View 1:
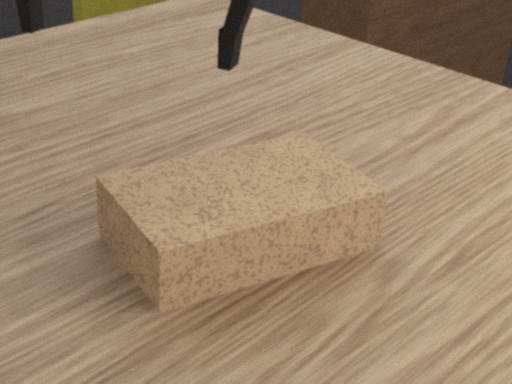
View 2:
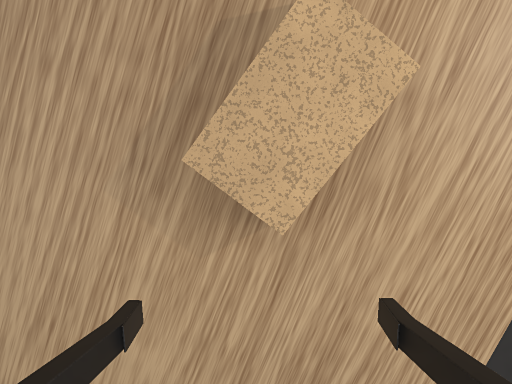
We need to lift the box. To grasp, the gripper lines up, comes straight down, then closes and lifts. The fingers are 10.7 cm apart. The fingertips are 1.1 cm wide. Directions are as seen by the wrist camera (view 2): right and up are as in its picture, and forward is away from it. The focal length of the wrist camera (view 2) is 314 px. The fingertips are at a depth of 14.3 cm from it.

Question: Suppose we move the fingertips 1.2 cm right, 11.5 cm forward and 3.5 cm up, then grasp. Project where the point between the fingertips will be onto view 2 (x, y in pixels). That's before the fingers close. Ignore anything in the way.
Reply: (272, 215)

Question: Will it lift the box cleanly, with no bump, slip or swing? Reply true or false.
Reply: false
